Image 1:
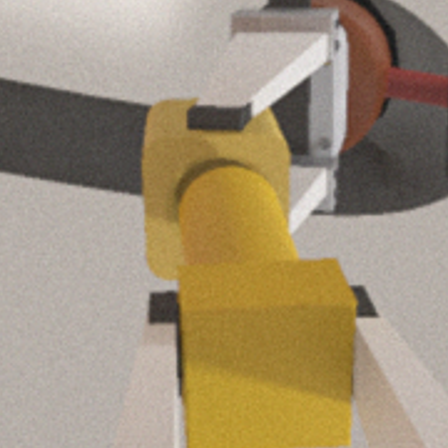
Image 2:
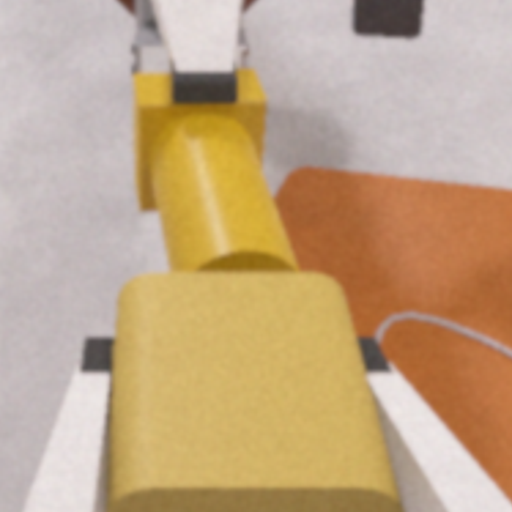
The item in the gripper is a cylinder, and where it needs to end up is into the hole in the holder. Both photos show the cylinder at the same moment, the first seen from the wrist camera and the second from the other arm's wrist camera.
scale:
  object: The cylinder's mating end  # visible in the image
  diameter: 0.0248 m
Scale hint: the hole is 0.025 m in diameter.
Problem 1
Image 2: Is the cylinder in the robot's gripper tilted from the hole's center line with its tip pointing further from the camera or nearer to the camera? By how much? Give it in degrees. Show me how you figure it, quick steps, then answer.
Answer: Tip at [240, 302]
50 mm back along its center line: [203, 164]
If it were straight, that would be at [224, 171]
The difference has a component of 9.9 px nearer to the camera
At about 3.7 px/mm, that's 9.9 / 3.7 = 2.7 mm
Its tail end leans asin(2.7 / 50) = 3° that way, so its tip points further from the camera
Final answer: Further, 3°
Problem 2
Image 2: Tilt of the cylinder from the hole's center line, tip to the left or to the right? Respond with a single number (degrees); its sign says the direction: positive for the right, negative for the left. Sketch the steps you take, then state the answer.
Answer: Tip at [240, 302]
50 mm back along its center line: [203, 164]
If it were straight, that would be at [224, 171]
The difference has a component of 20.0 px to the left
At about 4.28 px/mm, that's 20.0 / 4.28 = 4.7 mm
Its tail end leans asin(4.7 / 50) = 5° that way, so its tip points to the right
Final answer: 5
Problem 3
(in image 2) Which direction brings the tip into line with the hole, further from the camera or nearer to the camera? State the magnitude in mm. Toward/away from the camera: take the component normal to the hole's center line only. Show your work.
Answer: Image 2: tip at [240, 302], hole at [232, 356]
Image 1: tip at [229, 213], hole at [219, 206]
Let g be the gap along the axis, d the offset away from image 2's camera, and s the offset to the right in image 2
s ≈ 2.7 mm
In image 2 it looks 9.7 mm out along the axis: 0.65 g - 0.76 d + 0.01 s = 9.7
In image 1 it looks 2.0 mm across the axis (right is positive): -0.97 d + 0.25 s = 2.0
Solving: g = 13.3 mm, d = -1.4 mm
Final answer: Further, 1.4 mm
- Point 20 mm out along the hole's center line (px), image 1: [223, 233]
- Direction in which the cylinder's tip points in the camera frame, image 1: [-0.04, -0.33, 0.94]
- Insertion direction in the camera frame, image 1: [0.00, -0.24, 0.97]
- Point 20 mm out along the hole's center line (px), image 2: [225, 288]
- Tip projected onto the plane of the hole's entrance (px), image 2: [246, 348]
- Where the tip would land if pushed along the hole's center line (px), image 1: [226, 196]
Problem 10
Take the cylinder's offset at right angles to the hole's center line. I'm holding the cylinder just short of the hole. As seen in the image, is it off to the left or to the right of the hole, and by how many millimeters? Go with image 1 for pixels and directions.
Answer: To the right, 2.0 mm
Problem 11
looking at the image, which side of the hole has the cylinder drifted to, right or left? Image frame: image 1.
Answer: right
